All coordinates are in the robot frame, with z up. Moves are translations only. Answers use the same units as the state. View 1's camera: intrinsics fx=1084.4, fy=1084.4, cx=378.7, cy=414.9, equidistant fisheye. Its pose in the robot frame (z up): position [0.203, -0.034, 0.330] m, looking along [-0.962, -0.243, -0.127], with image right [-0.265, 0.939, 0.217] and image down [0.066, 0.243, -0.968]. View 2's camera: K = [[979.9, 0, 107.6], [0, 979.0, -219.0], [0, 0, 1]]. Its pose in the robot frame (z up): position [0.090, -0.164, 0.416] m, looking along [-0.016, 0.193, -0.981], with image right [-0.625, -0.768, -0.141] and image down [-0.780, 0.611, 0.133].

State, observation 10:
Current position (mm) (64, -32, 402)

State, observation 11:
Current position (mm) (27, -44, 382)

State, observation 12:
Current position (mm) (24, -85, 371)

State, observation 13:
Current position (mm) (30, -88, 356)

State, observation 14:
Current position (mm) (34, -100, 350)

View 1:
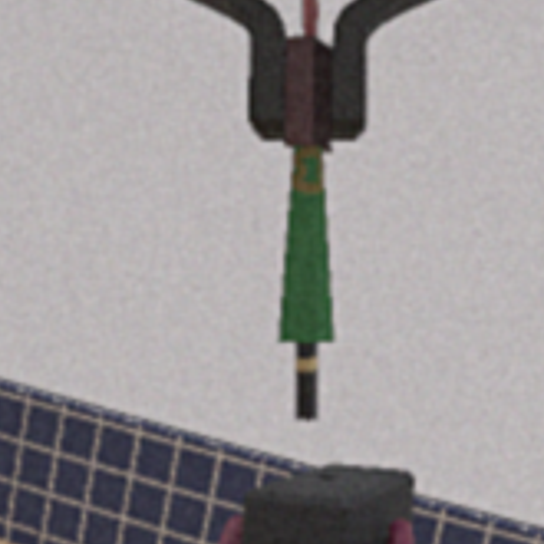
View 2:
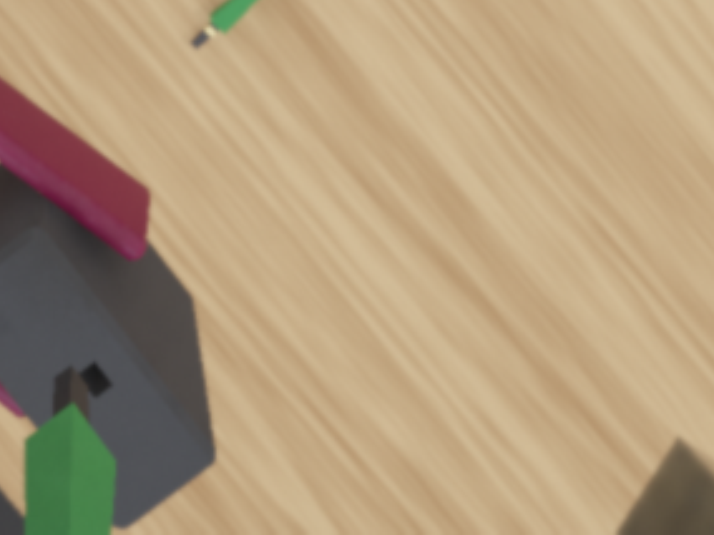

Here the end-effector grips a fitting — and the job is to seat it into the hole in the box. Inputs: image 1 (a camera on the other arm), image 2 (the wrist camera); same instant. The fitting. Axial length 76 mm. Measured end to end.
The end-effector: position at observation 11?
(27, -44, 382)
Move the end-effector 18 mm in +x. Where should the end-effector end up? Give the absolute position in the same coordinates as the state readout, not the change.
(52, -100, 350)
